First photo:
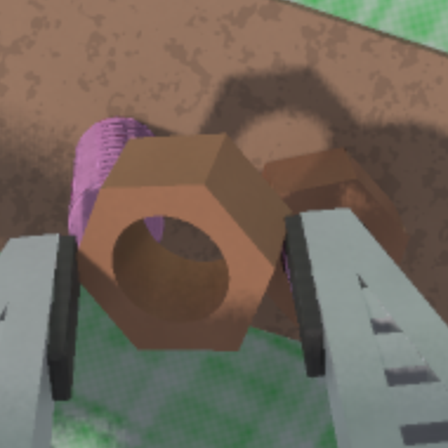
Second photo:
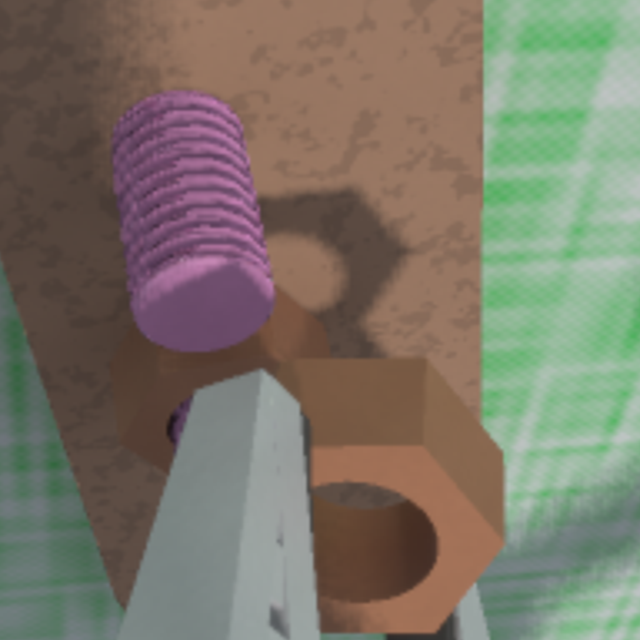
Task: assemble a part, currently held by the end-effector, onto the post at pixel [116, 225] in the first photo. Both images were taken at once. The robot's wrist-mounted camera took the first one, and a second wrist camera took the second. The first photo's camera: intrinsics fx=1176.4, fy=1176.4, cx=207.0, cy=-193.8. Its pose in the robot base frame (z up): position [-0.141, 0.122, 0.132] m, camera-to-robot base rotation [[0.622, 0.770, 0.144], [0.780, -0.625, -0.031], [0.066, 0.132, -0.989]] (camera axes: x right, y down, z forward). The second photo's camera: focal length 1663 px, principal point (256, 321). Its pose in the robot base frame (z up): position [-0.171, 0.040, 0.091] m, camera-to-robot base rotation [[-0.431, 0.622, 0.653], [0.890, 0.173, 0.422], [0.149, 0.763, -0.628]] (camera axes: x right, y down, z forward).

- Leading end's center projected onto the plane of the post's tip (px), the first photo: (189, 164)
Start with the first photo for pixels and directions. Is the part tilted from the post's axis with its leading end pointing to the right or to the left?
Right
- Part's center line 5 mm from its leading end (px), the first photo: (180, 245)
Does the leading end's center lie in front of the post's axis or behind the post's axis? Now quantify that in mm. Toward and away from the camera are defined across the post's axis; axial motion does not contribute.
6.1 mm in front
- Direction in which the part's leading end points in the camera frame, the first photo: [0.24, -0.26, 0.94]
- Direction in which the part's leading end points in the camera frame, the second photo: [0.11, -0.61, 0.78]
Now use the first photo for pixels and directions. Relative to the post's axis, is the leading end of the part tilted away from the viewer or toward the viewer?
Toward
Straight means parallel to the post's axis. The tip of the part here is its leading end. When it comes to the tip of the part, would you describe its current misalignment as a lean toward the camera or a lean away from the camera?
Toward
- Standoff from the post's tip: 10.2 mm
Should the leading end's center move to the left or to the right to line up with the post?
Left
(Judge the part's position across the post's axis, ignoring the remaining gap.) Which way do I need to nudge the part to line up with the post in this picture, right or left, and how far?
Left, 7.6 mm
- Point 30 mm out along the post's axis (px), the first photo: (112, 417)
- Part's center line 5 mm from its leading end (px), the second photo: (357, 504)
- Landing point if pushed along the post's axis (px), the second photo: (333, 331)
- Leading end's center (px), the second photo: (361, 450)
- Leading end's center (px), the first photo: (194, 212)
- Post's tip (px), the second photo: (205, 309)
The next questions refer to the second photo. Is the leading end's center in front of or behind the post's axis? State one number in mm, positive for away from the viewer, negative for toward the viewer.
5.1
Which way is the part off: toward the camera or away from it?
Away from the camera, 5.1 mm.
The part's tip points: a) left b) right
b
